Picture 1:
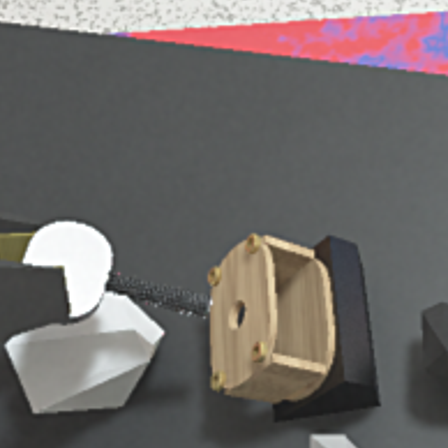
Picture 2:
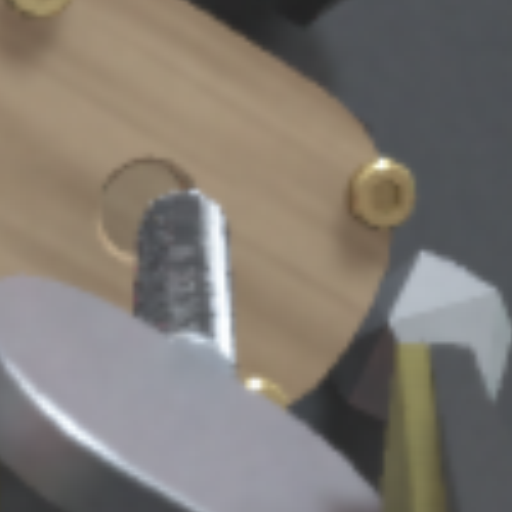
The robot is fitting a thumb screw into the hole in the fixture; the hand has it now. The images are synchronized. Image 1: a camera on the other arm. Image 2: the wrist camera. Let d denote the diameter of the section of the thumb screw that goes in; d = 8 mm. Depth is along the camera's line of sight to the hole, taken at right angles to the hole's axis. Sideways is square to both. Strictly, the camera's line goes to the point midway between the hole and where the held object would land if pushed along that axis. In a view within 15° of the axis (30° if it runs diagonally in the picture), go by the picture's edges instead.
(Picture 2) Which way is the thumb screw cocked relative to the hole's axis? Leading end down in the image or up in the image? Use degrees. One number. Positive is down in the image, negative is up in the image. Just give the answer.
-17

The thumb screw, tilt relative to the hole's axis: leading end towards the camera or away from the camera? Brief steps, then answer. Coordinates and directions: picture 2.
Leading end at (183, 231)
50 mm back along its center line: (181, 496)
If it were straight, that would be at (438, 370)
The difference has a component of 140.3 px towards the camera
At about 13.88 px/mm, that's 140.3 / 13.88 = 10.1 mm
Its rear end leans asin(10.1 / 50) = 12° that way, so its leading end points away from the camera
Final answer: away

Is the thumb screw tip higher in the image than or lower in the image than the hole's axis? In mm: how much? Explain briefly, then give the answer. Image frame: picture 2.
Leading end at (183, 231), hole at (148, 212)
Gap along the axis ≈ 10.3 mm
Pushed straight in, it lands at (146, 212)
Its miss has a component of 0.9 px down in the image
Scale that way ≈ 11.01 px/mm
Offset = 0.9 / 11.01 = 0.1 mm
Final answer: lower, 0.1 mm
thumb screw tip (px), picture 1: (209, 307)
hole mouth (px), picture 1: (237, 314)
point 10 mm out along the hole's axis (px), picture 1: (209, 308)
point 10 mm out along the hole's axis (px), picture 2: (184, 231)
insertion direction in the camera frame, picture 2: [-0.34, -0.31, 0.89]
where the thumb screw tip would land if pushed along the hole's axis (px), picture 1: (236, 314)
